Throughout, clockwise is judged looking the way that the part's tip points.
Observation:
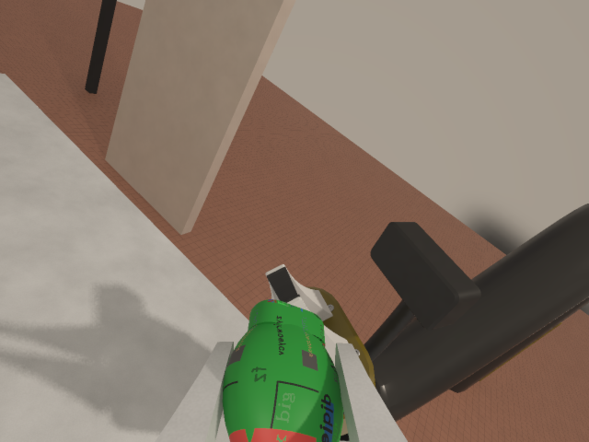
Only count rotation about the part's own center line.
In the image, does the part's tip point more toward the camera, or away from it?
Away
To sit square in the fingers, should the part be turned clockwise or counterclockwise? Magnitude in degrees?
27° counterclockwise
